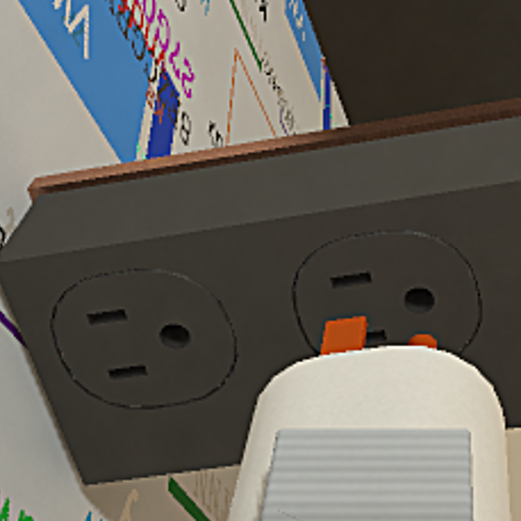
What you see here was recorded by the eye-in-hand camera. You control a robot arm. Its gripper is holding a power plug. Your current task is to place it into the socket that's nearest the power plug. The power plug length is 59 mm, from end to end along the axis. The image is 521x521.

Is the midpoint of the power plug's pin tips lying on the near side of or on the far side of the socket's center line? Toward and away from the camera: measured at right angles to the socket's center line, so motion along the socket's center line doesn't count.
Near side

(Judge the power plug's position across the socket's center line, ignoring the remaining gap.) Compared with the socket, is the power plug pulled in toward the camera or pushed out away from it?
Pulled in

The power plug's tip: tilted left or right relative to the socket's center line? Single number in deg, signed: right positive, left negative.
0
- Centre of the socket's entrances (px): [386, 305]
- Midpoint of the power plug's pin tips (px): [386, 348]
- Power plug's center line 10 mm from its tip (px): [382, 392]
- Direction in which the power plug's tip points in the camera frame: [0.04, -0.38, 0.92]
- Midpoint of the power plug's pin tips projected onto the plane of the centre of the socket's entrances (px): [392, 280]
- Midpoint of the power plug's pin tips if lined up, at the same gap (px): [381, 375]
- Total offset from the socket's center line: 5.5 mm
